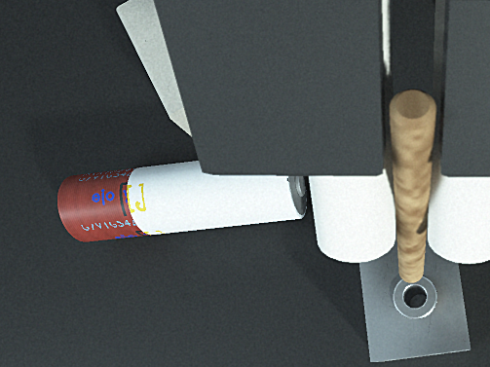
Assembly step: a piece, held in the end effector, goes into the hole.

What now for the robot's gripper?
Tilt the piece's top 5° left and 9° down in the image, pivoting on its tip. Shift the piece 0.10 cm left and 0.25 cm down in the image. Then slide it straight in.

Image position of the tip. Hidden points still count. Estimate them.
(411, 272)

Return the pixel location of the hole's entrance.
(414, 296)

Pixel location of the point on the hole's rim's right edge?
(426, 296)

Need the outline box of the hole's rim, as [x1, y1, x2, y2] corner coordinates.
[403, 285, 426, 308]

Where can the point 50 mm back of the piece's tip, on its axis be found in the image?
(412, 153)

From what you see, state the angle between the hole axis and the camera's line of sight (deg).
8°

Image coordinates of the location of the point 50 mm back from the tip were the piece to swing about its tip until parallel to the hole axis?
(380, 211)

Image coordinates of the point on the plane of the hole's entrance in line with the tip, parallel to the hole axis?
(418, 286)
